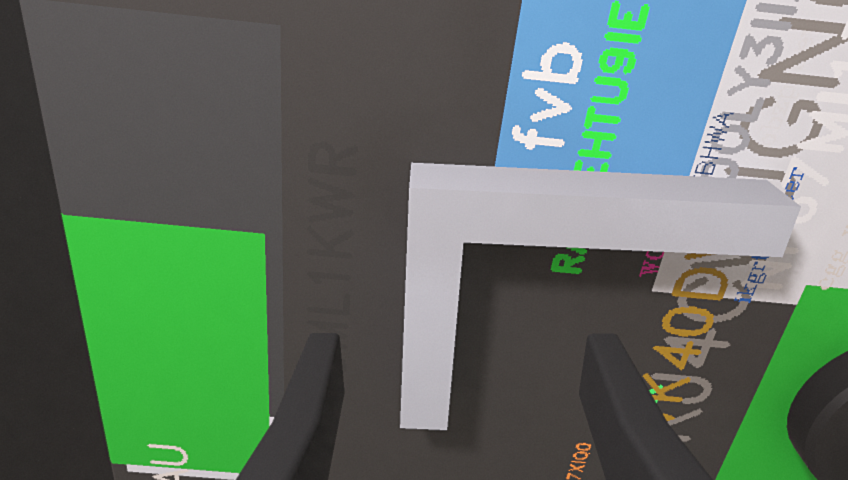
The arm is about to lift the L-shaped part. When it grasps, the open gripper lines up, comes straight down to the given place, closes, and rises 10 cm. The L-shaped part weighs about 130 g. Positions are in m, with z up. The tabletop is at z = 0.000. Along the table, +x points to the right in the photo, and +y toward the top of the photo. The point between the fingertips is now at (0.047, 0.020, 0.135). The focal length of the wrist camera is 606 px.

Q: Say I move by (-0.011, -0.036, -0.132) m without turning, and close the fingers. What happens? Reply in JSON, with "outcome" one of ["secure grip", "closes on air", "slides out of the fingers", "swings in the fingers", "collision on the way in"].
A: {"outcome": "collision on the way in"}

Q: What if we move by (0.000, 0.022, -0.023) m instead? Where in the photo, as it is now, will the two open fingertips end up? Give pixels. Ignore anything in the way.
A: (349, 221) and (571, 221)

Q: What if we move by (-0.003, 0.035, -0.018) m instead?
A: (326, 174) and (566, 174)

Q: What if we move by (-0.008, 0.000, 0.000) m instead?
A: (305, 365) and (545, 365)

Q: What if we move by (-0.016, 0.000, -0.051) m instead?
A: (307, 247) and (483, 247)

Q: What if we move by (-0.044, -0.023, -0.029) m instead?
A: (196, 362) and (380, 362)

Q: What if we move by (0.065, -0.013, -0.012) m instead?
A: (633, 375) and (847, 376)
